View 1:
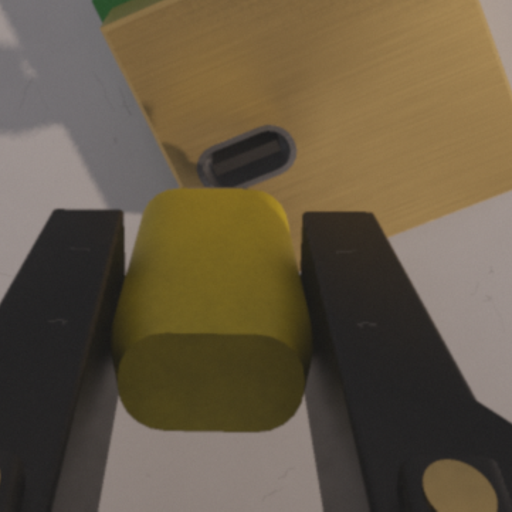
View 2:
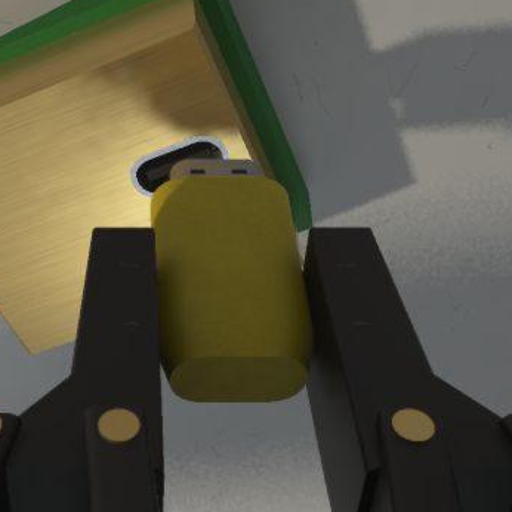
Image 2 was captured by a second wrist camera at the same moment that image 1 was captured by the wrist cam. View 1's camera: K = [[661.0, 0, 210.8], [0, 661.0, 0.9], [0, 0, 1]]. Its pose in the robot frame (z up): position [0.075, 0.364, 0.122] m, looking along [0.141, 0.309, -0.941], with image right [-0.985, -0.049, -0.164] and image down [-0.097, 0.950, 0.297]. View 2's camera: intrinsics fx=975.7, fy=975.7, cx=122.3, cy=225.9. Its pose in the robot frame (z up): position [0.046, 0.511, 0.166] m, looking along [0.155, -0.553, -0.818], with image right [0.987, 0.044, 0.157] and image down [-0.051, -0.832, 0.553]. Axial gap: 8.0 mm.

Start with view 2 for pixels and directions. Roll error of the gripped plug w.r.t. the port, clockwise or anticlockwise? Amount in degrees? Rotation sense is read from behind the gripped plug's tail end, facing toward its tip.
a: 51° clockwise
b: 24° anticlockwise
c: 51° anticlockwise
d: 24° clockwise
d
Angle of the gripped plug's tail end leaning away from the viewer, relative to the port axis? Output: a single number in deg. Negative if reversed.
7
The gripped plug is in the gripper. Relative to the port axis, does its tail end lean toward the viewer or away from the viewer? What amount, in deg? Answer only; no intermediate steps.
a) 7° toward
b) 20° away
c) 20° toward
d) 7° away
d
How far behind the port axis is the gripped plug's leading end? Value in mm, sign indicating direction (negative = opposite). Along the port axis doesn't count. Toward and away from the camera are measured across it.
-4
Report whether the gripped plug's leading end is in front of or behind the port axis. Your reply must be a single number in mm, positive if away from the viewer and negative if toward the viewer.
-4
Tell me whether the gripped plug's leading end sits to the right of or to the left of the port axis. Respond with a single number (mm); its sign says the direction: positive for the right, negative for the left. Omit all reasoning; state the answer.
6
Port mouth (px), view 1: (246, 160)
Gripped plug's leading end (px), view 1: (214, 207)
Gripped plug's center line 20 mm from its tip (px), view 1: (213, 271)
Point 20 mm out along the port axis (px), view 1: (252, 225)
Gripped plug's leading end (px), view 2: (215, 173)
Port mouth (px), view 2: (179, 167)
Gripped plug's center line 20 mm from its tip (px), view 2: (225, 263)
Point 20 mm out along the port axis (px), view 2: (185, 239)
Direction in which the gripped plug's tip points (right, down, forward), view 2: [-0.01, -0.71, 0.70]
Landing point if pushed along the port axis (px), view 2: (212, 147)
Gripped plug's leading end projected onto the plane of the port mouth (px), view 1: (214, 182)
